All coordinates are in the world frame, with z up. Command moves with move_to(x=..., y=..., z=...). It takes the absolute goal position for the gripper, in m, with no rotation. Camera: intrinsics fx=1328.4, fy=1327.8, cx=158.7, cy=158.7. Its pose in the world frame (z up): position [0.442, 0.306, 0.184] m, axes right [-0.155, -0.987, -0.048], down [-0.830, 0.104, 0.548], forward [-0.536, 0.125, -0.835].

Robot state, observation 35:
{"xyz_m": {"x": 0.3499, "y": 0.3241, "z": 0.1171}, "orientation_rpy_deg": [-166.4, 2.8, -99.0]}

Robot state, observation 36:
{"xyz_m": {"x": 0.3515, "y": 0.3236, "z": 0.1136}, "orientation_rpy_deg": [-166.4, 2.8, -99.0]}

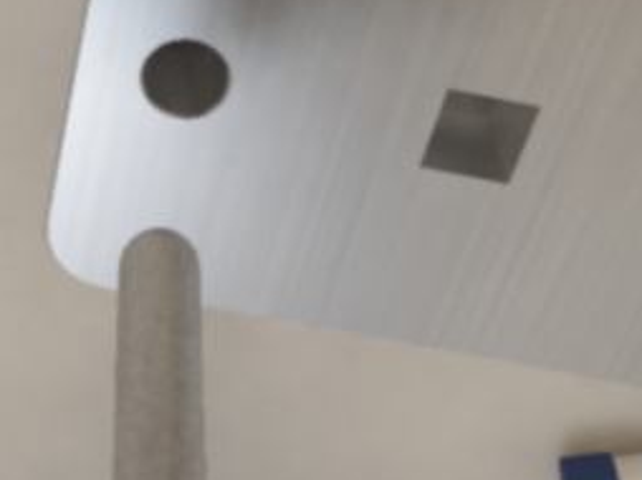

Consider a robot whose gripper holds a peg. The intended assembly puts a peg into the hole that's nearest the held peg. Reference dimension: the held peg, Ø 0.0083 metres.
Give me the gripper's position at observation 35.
{"x": 0.3499, "y": 0.3241, "z": 0.1171}
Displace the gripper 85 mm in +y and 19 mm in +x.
move_to(x=0.3705, y=0.4086, z=0.1136)
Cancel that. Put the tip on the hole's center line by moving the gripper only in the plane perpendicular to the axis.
move_to(x=0.3572, y=0.3208, z=0.1136)
